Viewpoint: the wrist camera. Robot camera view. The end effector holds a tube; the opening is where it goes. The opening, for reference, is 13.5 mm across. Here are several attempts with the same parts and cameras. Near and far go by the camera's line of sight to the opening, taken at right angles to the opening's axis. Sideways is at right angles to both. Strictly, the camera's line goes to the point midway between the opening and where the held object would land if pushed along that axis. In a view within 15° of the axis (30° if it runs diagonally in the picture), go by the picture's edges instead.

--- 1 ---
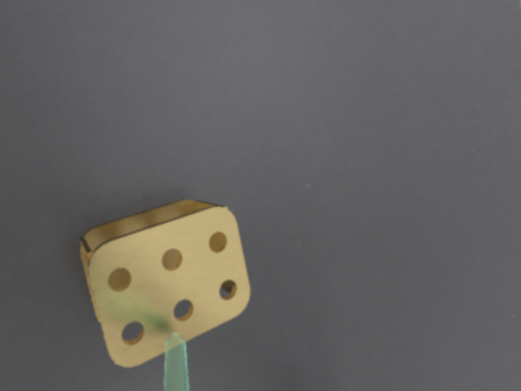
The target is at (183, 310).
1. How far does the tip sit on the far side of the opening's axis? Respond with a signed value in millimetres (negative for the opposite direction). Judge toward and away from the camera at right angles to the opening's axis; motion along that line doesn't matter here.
5.7

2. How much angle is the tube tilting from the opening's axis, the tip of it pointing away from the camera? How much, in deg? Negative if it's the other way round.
15

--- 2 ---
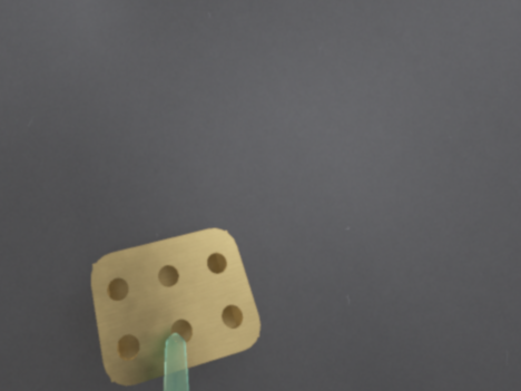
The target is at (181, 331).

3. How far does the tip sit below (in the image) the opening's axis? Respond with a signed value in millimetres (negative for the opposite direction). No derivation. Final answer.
1.6

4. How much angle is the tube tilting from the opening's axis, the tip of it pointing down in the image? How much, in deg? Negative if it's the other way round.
-21

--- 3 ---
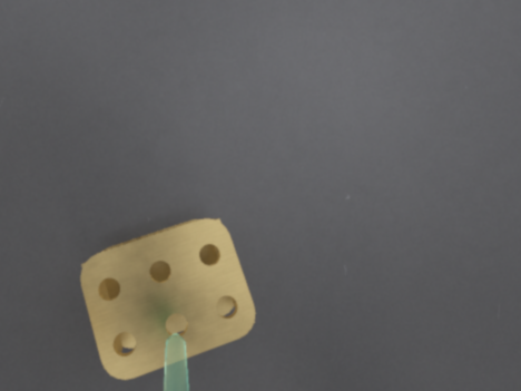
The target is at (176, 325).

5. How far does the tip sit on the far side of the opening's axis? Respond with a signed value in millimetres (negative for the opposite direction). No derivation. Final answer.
4.5

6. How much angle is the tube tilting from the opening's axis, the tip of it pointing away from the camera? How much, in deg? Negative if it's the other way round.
-9

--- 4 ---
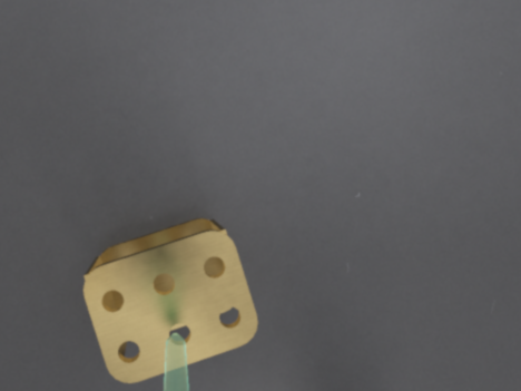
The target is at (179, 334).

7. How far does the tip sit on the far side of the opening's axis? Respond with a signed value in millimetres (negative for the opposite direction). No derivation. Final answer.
-3.4

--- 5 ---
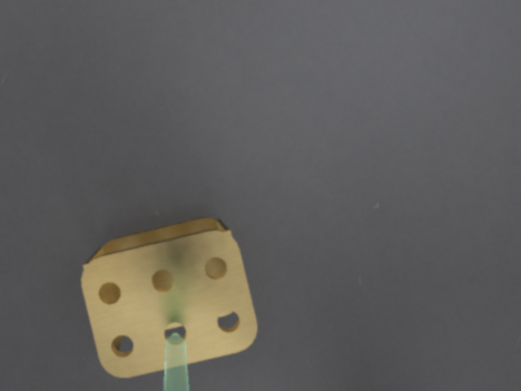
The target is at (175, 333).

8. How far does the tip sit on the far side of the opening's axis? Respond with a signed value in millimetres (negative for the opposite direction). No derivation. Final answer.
0.0

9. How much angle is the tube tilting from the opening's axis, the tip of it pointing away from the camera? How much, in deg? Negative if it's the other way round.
0

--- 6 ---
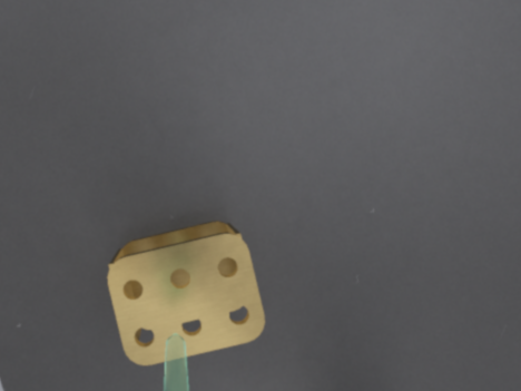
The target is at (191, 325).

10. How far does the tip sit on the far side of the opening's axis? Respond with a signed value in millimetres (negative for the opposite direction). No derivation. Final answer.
-7.4

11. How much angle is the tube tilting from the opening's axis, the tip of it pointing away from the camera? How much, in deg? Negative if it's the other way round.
0

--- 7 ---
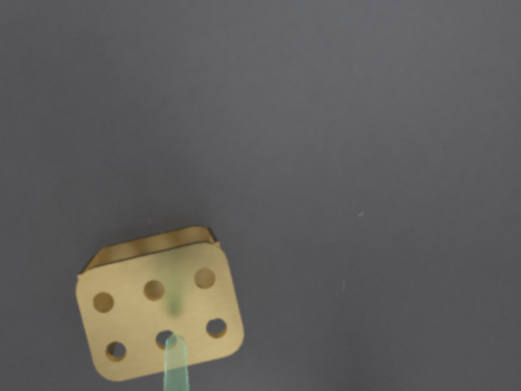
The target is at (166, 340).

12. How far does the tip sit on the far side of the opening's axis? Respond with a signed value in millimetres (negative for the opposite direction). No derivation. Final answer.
-9.6

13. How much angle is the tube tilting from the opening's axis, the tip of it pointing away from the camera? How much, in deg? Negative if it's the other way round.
2

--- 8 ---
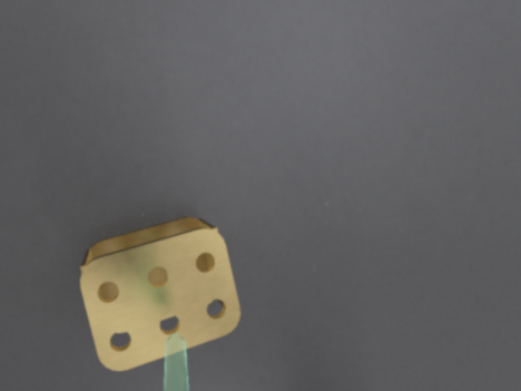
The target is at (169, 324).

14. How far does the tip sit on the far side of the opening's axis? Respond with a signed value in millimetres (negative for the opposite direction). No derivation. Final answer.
-3.0

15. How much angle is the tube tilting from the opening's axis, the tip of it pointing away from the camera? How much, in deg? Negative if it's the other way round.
4
